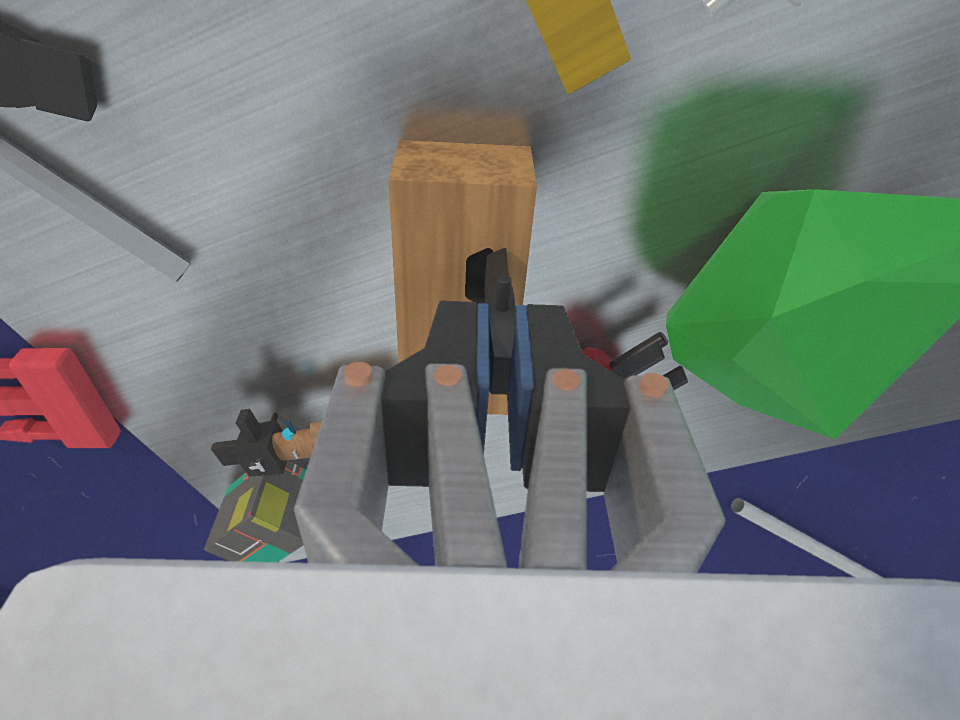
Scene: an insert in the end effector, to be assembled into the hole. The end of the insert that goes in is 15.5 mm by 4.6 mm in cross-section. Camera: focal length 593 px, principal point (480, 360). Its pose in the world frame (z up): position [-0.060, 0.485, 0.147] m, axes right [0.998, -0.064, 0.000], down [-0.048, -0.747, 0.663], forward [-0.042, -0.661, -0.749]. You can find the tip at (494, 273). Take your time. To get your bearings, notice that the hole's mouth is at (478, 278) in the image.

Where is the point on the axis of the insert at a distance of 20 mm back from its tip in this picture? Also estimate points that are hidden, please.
(497, 325)
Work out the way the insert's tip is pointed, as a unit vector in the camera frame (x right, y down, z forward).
[-0.02, -0.68, 0.74]
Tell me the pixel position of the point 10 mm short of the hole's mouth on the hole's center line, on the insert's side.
(478, 302)
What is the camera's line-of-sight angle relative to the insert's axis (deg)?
34 degrees
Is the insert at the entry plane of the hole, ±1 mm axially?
yes
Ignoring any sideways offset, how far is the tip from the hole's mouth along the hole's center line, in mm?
0.8 mm
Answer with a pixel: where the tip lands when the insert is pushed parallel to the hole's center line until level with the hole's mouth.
(494, 271)
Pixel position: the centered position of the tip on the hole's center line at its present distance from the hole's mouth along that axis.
(478, 280)
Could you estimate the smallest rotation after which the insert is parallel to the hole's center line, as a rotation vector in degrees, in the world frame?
[-1, -1, 0]
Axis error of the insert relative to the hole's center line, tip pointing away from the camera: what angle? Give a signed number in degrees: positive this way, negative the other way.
-1
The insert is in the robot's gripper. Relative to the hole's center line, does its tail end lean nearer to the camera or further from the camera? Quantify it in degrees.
further, 1 degree
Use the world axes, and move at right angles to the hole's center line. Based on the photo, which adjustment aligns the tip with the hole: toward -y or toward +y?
-y
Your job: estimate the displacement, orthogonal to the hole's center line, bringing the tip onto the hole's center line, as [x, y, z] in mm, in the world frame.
[-4.1, -1.6, 0.0]
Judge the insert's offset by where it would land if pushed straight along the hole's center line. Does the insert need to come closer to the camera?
No.
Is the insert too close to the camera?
Yes.
